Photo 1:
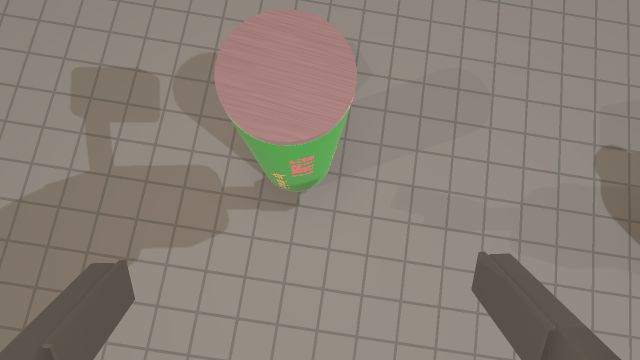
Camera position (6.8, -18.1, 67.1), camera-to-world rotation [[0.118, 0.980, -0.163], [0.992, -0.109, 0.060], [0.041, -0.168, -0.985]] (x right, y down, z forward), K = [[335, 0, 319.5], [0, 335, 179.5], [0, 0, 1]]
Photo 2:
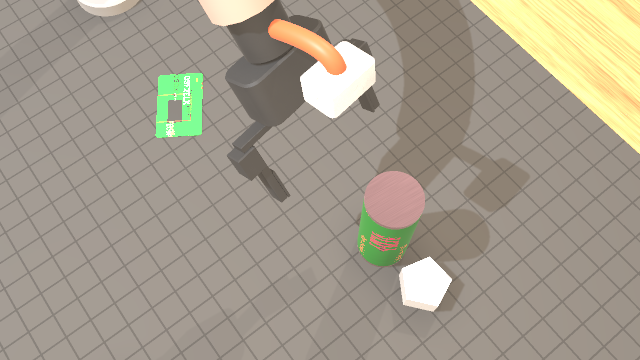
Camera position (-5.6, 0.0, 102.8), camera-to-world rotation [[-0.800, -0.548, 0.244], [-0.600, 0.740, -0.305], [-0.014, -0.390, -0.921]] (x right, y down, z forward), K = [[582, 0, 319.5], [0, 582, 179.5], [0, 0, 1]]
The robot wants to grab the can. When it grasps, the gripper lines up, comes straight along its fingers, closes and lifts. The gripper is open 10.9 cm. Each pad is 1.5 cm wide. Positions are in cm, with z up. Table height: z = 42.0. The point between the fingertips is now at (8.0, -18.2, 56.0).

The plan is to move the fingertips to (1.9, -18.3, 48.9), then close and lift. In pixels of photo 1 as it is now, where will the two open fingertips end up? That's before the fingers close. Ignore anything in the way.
(191, 150) and (388, 148)

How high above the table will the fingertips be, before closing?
6.9 cm

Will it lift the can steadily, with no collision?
Yes

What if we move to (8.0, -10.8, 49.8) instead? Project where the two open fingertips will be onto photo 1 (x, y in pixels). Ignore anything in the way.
(344, 245) and (552, 241)

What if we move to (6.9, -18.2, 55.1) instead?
(143, 242) and (455, 236)

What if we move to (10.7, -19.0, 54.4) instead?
(134, 358) and (445, 347)

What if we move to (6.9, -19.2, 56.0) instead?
(96, 250) and (436, 242)
